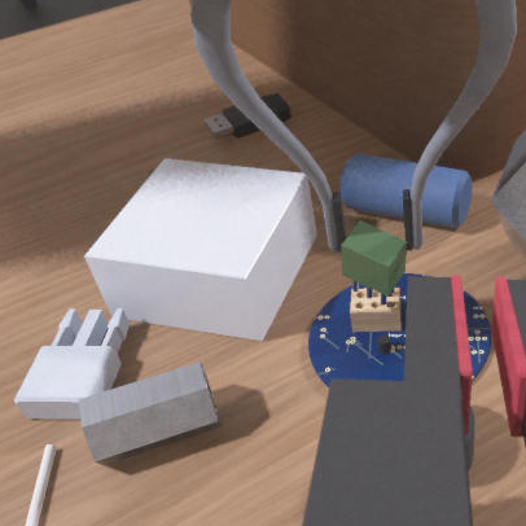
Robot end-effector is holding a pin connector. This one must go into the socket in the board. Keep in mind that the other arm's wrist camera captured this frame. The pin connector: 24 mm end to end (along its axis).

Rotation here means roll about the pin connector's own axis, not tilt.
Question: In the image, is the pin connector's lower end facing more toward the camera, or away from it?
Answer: Away
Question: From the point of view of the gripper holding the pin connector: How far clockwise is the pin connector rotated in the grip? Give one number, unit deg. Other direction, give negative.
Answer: 28
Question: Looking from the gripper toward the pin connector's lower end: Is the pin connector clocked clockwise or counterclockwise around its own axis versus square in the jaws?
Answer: Clockwise
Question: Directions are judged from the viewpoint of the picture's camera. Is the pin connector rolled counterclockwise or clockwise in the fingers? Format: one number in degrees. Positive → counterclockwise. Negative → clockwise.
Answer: -28
